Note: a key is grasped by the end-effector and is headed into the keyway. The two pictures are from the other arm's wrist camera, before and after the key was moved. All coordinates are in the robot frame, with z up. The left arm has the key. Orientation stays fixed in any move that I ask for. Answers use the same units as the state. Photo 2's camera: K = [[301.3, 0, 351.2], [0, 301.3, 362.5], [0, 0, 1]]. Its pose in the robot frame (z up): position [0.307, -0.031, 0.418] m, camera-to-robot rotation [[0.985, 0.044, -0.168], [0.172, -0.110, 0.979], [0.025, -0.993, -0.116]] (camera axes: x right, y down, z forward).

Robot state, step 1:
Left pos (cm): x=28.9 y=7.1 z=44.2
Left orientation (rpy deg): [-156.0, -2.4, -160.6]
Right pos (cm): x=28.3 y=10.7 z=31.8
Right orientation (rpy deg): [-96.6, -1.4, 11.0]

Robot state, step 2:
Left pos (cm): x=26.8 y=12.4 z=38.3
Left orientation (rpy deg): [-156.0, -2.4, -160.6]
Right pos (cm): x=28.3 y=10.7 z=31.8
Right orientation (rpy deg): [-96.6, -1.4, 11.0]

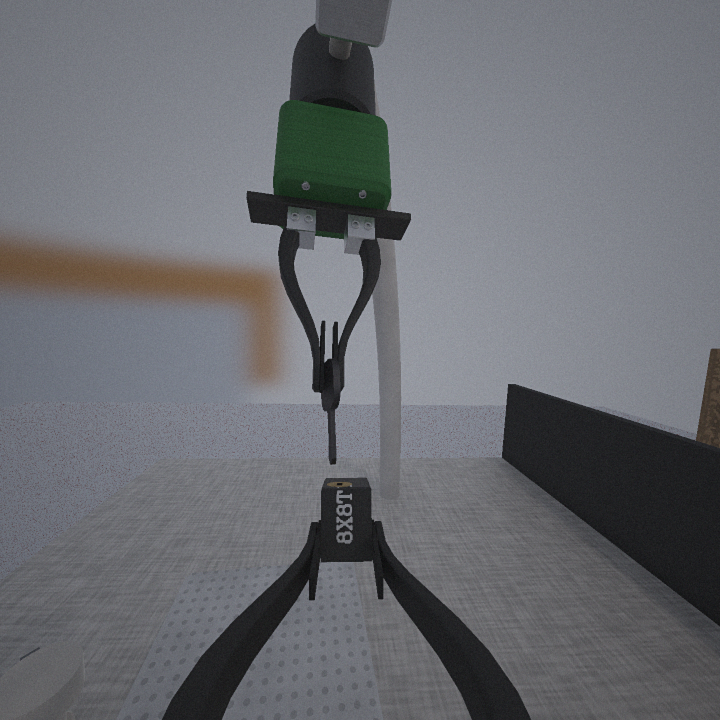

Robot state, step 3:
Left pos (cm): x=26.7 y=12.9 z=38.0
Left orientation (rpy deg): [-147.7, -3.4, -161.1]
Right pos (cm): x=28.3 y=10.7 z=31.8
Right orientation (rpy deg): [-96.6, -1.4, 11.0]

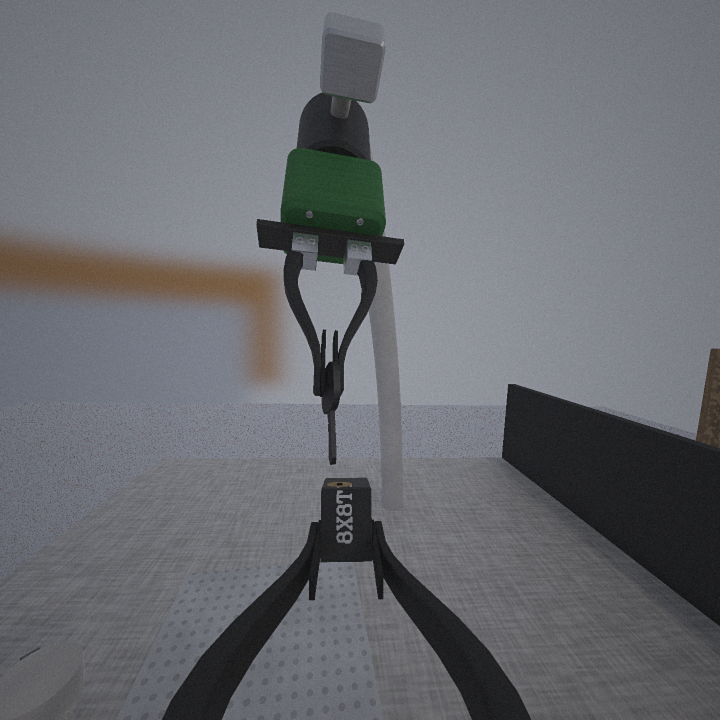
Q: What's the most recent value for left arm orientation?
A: [-147.7, -3.4, -161.1]
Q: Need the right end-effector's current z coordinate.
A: 31.8 cm
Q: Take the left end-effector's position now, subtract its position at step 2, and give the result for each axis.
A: x=-0.1 y=0.5 z=-0.3
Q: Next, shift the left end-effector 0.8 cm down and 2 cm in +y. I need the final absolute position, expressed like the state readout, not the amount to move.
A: x=26.7 y=14.9 z=37.2
